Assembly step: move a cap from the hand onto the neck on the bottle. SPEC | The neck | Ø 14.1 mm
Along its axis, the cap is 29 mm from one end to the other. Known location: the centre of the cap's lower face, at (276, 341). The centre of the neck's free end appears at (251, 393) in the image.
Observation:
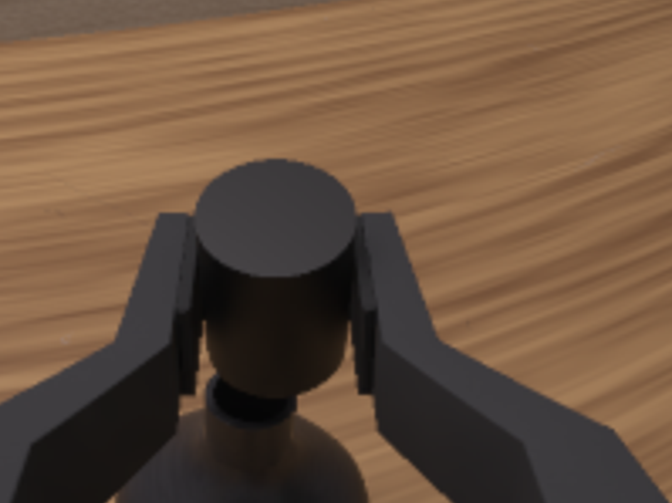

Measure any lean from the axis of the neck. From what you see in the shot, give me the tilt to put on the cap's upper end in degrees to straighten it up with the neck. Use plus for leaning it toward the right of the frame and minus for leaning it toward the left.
3°

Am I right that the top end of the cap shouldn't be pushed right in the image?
No

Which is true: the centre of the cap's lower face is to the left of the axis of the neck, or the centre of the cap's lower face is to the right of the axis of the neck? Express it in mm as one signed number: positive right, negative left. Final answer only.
+3.0

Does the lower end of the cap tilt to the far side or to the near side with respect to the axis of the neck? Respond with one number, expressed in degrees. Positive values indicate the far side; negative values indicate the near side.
+8

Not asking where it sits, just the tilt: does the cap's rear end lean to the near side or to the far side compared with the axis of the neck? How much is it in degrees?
Near side, 8°
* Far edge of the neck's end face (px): (254, 360)
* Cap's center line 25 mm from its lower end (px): (275, 236)
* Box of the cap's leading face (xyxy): [206, 289, 346, 398]

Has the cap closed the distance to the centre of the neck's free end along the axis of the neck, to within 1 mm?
No
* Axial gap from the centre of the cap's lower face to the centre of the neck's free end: 10.9 mm
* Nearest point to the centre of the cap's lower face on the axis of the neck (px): (254, 349)
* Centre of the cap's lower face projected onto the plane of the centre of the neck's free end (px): (272, 386)
